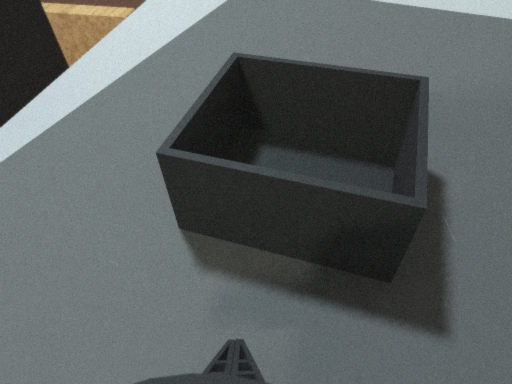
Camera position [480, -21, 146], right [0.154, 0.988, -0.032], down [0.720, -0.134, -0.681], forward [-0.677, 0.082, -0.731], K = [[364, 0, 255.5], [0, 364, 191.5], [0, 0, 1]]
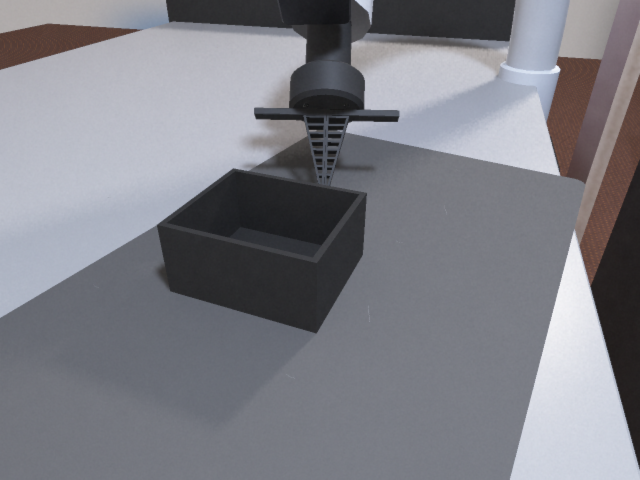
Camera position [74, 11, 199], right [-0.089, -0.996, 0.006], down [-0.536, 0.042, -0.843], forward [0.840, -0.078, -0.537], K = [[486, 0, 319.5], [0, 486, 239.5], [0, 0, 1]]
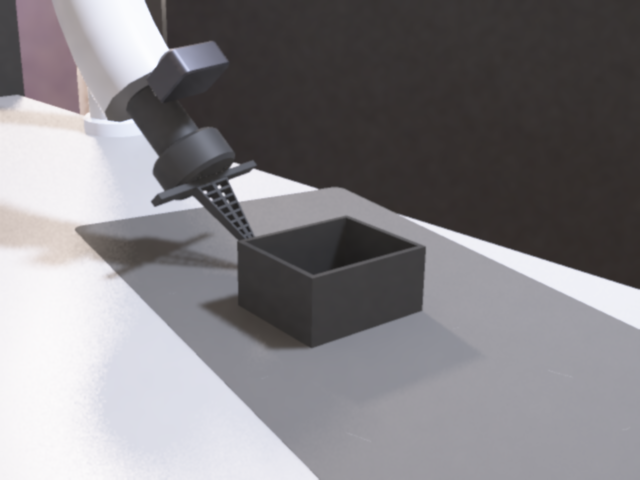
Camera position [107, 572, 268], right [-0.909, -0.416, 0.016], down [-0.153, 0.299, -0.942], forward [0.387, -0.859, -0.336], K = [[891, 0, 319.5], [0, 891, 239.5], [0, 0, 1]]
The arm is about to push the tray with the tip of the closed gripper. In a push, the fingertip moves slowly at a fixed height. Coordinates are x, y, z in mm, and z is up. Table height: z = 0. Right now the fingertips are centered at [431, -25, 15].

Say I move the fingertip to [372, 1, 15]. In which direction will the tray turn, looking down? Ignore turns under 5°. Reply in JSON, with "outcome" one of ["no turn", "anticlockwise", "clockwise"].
{"outcome": "no turn"}
